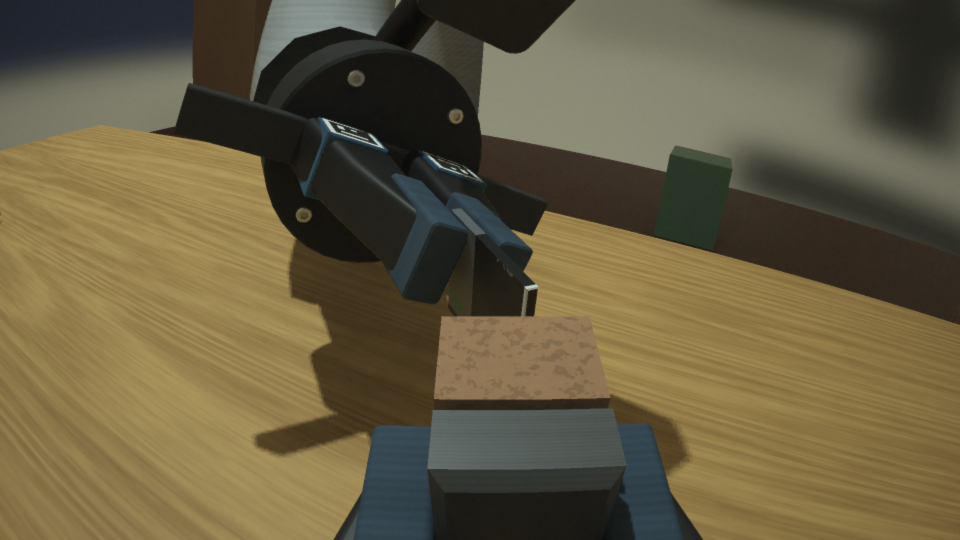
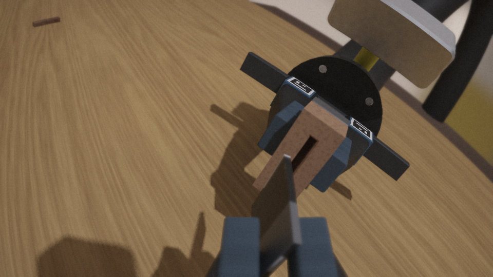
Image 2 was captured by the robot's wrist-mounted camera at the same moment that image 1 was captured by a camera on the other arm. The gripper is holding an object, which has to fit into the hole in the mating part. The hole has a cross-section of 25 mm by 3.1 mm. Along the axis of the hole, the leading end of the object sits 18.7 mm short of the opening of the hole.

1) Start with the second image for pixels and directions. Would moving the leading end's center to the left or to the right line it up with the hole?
Right

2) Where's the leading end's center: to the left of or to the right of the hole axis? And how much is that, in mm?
Left, 3.4 mm

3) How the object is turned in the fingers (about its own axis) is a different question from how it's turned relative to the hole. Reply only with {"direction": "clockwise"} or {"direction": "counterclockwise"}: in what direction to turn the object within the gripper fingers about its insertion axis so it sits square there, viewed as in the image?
{"direction": "counterclockwise"}

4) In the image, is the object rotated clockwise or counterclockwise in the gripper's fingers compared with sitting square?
clockwise

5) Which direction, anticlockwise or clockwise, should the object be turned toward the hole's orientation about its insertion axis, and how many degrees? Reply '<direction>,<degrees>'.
clockwise,3

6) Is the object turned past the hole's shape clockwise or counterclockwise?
counterclockwise

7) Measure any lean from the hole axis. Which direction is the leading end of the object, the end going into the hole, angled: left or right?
left

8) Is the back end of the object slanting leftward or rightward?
It slants rightward.

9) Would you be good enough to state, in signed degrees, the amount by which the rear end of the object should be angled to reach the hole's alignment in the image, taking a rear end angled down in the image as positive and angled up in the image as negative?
-12°

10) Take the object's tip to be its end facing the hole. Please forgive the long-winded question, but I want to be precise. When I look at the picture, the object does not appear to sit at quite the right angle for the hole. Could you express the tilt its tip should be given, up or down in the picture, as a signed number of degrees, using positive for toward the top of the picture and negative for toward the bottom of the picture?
-12°

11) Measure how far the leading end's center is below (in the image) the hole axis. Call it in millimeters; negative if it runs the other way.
-0.9

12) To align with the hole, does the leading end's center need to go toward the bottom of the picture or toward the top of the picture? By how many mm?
Down, 0.9 mm
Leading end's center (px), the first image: (525, 348)
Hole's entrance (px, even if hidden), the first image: (509, 428)
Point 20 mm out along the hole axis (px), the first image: (505, 339)
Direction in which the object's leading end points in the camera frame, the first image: [0.41, 0.48, -0.77]
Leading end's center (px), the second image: (269, 182)
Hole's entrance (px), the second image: (295, 163)
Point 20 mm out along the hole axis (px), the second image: (278, 189)
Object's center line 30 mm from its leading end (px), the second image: (271, 262)
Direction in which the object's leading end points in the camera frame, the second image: [0.04, -0.54, 0.84]
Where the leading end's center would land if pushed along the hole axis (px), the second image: (286, 160)
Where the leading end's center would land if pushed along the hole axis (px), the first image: (533, 431)

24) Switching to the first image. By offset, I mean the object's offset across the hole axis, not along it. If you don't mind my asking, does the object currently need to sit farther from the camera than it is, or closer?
closer

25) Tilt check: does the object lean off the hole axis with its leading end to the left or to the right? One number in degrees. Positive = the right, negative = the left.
24

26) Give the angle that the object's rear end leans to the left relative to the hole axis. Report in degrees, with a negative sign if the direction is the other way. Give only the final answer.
24
